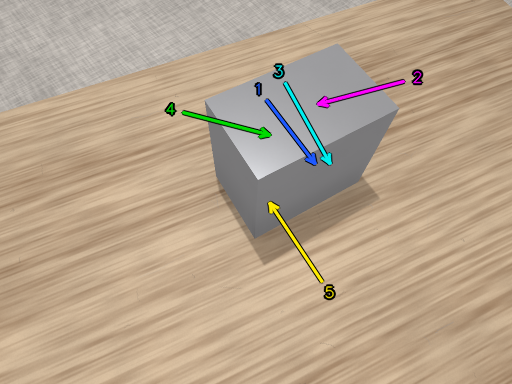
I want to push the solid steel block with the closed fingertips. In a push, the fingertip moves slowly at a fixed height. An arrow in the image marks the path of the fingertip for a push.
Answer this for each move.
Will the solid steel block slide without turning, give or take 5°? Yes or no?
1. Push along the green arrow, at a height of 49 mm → No
